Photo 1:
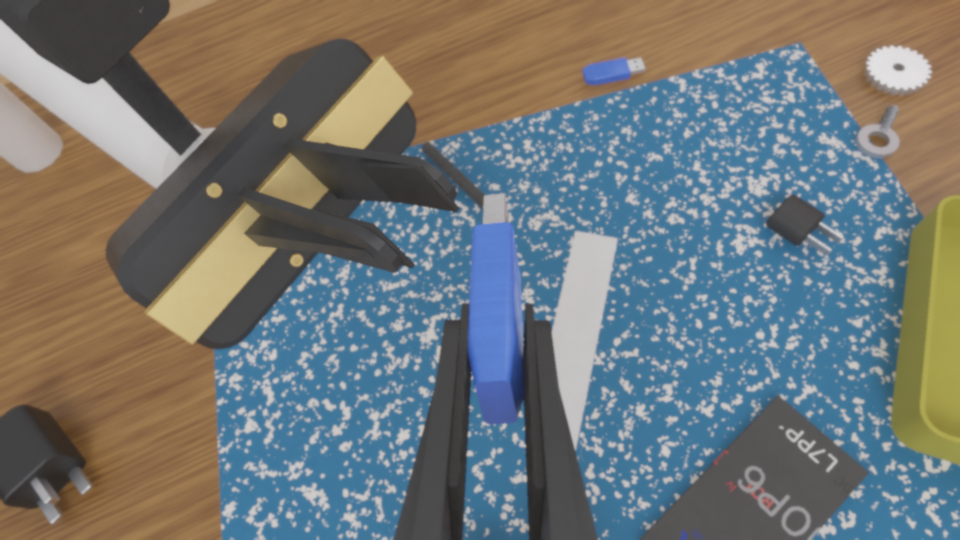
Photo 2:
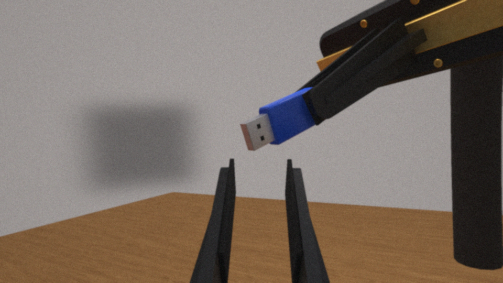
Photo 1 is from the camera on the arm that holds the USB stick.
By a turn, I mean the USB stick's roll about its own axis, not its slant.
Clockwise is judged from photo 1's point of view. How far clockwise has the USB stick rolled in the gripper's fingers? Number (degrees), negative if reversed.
-7.8
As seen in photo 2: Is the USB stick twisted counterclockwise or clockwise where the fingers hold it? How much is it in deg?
Clockwise, 7.8°
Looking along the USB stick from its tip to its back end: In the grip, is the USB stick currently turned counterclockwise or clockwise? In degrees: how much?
Clockwise, 7.8°
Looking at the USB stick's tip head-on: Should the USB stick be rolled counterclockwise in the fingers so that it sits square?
Yes
